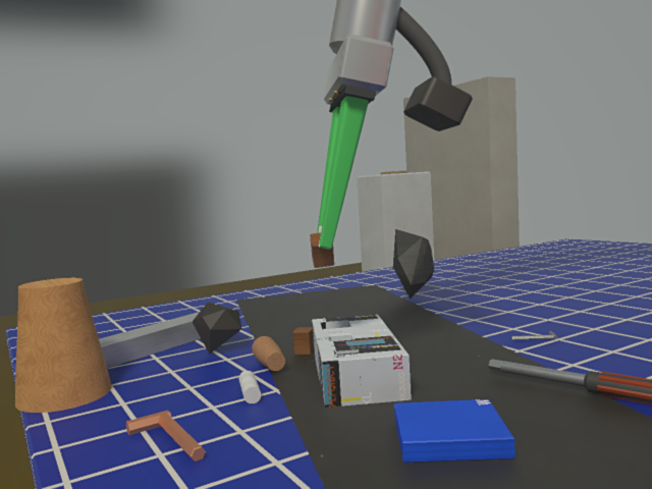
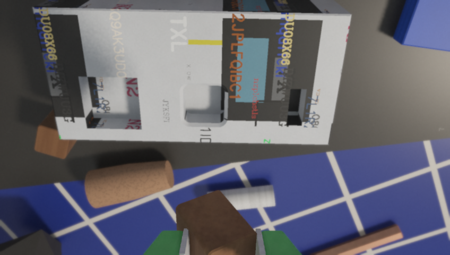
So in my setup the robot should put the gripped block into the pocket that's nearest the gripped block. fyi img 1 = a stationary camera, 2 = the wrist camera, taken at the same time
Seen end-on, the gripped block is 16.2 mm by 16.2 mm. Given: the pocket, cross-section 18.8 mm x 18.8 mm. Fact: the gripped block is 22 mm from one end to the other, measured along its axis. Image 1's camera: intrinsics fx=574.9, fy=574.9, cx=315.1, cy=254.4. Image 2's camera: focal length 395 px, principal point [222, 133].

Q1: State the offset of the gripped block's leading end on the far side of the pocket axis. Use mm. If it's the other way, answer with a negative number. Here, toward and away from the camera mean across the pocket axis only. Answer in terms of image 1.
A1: -1.9
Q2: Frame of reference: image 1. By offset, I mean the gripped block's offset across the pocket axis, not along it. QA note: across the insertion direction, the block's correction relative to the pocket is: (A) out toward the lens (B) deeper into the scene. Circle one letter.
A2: B
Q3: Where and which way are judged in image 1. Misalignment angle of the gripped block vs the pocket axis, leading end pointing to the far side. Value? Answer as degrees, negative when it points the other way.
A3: 30
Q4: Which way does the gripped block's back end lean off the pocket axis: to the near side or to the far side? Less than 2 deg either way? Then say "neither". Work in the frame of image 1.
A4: near side
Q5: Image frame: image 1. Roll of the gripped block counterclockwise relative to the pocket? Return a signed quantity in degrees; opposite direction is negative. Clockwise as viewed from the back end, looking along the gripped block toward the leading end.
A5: 1
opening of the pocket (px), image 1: [340, 337]
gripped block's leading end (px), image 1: [323, 260]
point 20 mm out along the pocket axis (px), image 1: [339, 312]
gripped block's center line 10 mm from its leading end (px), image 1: [322, 250]
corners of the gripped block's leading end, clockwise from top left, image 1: [312, 256], [331, 253], [334, 265], [314, 268]
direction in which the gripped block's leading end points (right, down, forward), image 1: [0.07, 0.79, 0.61]
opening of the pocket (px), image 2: [203, 105]
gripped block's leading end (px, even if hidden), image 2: [198, 215]
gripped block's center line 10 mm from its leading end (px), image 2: [213, 235]
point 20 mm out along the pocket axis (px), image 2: [201, 126]
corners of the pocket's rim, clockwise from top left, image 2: [182, 86], [225, 86], [224, 124], [183, 123]
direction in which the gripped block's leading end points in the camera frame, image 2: [-0.50, -0.47, 0.73]
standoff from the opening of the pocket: 62.3 mm
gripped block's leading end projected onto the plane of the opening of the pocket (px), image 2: [206, 125]
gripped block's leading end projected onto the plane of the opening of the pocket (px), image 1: [328, 338]
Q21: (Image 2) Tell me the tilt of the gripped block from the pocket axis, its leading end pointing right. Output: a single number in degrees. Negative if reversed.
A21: -30
